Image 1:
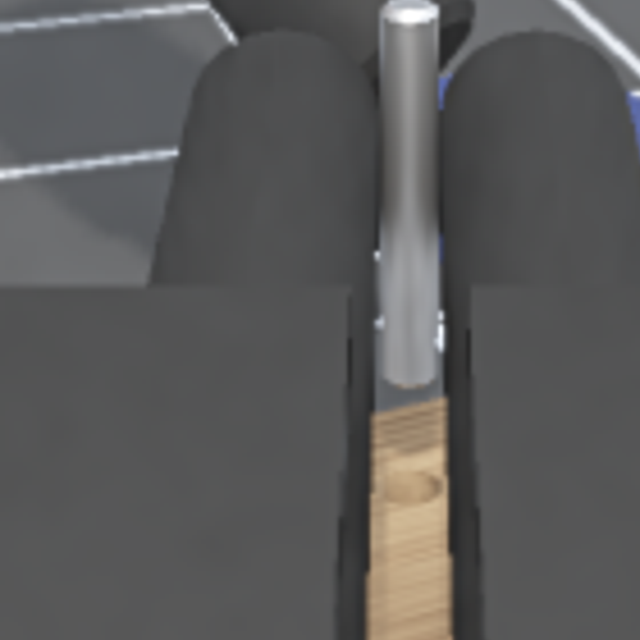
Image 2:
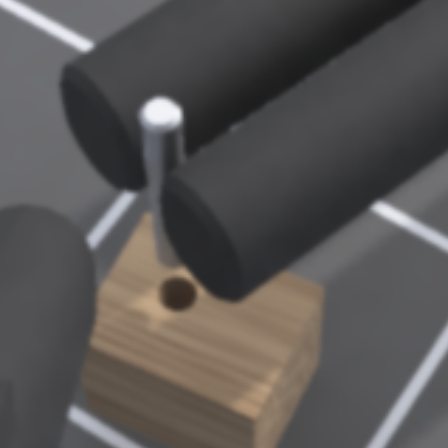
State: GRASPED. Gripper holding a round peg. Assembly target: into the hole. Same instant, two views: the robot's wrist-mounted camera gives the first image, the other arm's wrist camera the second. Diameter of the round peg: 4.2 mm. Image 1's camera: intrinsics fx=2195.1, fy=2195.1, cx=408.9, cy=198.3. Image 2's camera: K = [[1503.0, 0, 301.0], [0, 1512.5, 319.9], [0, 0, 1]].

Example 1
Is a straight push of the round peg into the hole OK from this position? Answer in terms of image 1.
Yes. It's lined up and straight, so slide it straight in.
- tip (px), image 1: (409, 378)
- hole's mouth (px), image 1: (409, 487)
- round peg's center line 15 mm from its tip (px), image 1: (409, 196)
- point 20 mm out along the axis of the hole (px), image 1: (409, 254)
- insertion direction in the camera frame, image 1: [0.00, 0.90, 0.43]
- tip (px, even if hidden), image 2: (173, 255)
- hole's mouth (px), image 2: (177, 293)
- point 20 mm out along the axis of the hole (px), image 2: (169, 210)
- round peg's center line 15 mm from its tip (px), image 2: (167, 188)
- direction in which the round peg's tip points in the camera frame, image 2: [-0.03, 0.45, 0.89]
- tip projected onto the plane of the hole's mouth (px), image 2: (177, 294)
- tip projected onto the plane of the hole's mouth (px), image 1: (409, 487)
